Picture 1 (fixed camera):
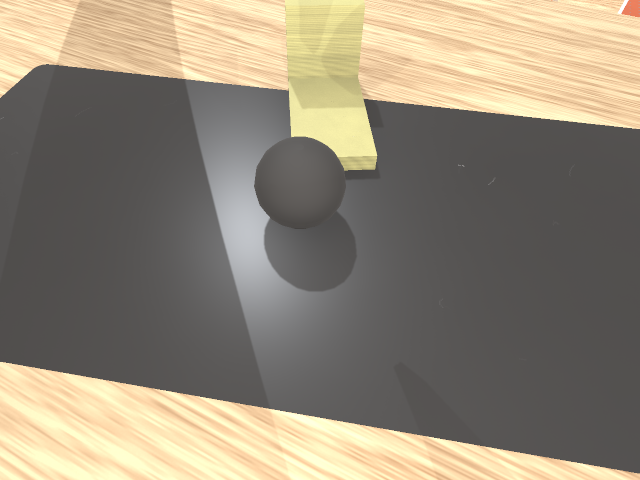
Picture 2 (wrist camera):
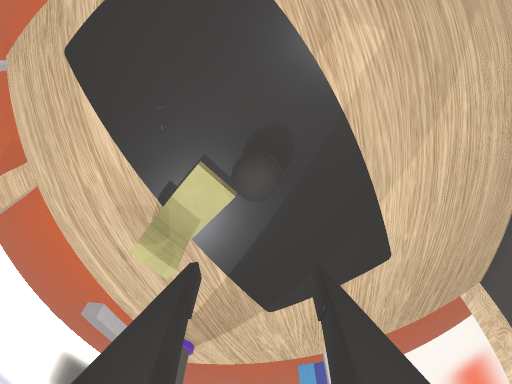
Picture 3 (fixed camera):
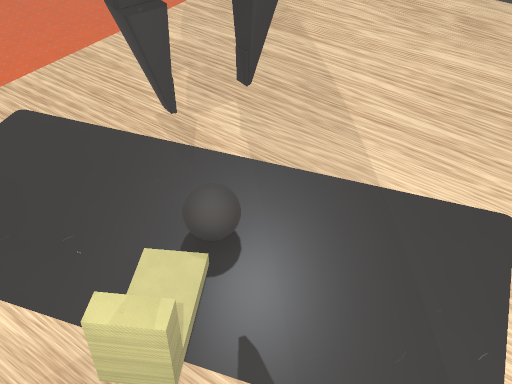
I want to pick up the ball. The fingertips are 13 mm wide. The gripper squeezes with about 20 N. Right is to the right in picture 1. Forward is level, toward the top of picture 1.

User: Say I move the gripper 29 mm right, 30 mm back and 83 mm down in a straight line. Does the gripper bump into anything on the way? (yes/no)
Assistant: no
